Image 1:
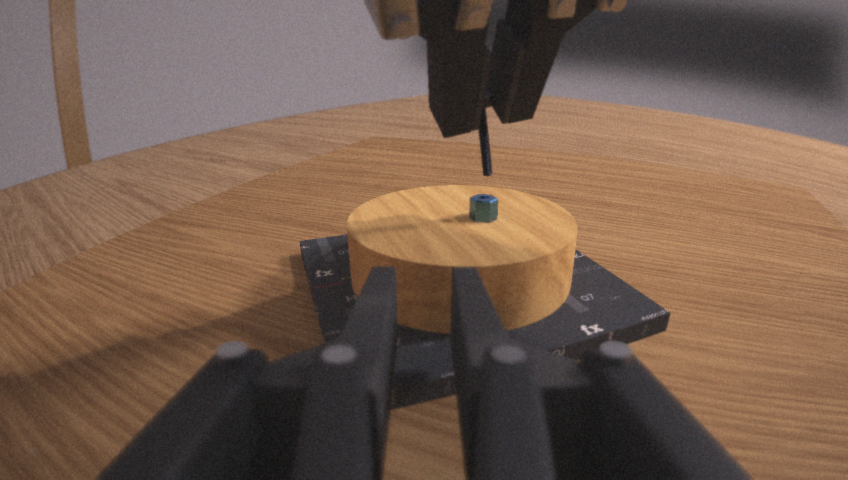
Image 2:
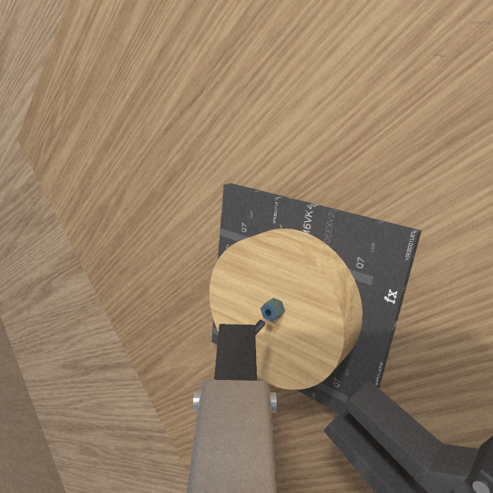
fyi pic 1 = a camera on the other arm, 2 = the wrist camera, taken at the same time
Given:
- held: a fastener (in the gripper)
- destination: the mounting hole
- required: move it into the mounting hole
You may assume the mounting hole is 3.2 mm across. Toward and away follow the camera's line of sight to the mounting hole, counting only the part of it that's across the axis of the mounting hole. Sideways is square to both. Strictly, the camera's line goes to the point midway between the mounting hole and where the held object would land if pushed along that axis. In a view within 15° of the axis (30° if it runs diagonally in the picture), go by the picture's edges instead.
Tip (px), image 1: x=487, y=174
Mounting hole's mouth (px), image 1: x=483, y=197
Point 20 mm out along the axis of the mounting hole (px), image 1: x=485, y=132
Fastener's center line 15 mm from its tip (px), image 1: x=482, y=126
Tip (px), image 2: x=262, y=322
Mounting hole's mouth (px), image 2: x=268, y=312
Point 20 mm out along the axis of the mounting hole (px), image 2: x=239, y=331
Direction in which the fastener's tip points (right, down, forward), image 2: [0.54, -0.40, 0.74]
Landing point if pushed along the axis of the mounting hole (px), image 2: x=272, y=315
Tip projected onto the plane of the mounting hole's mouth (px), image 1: x=487, y=199

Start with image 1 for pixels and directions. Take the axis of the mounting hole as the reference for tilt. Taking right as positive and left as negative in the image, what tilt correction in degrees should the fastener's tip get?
-7°

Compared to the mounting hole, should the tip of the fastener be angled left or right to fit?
Left.

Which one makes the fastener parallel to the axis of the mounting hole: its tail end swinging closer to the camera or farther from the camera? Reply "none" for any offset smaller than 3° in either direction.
Farther

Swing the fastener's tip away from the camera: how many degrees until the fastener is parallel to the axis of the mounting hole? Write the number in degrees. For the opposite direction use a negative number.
-9

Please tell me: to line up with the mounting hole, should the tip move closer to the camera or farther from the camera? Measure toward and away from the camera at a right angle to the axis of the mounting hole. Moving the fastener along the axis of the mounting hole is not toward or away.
Farther
